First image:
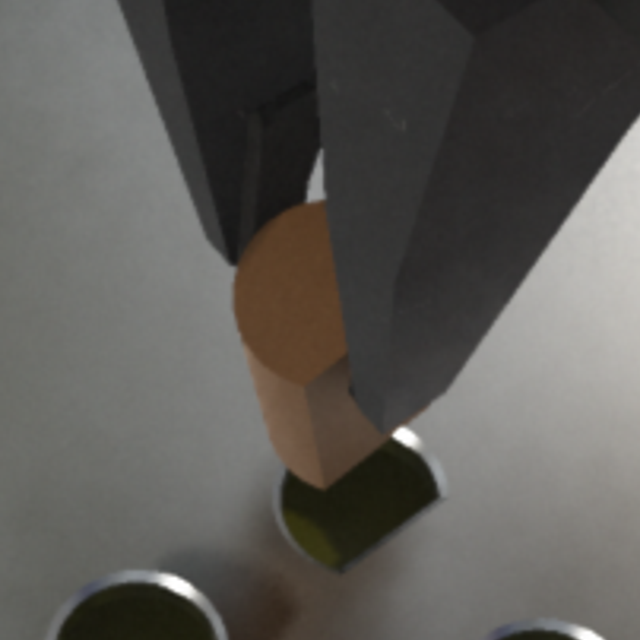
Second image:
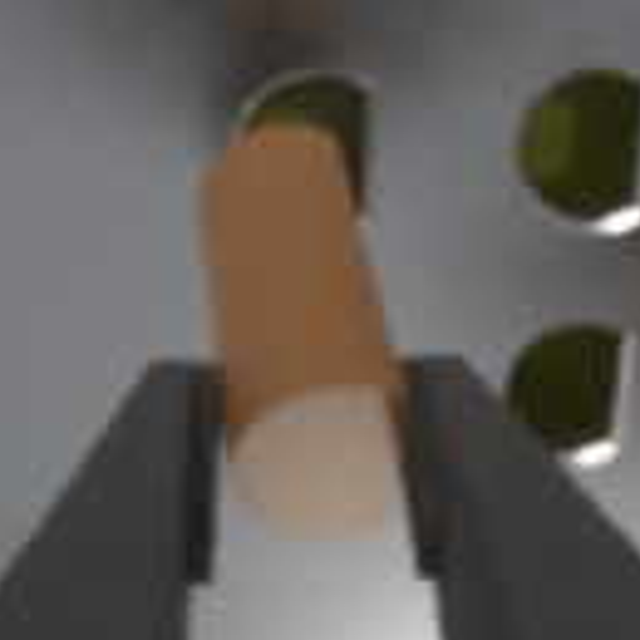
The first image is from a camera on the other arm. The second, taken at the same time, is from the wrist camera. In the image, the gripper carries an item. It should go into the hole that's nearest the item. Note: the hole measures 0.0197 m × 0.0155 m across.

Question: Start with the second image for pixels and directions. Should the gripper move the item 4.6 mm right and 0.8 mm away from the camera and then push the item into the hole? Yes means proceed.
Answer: No. Tilt the item's back end 5° left and 13° toward the camera, pivoting on its tip. Then make that move, and push it straight in.
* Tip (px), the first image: (348, 411)
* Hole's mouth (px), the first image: (360, 496)
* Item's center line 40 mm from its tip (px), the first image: (332, 295)
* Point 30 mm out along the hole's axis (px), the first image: (382, 374)
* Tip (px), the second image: (283, 199)
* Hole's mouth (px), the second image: (319, 156)
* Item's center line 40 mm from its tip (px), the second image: (337, 462)
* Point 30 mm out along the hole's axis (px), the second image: (333, 265)
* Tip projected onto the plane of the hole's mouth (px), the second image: (280, 152)
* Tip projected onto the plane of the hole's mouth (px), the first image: (340, 466)
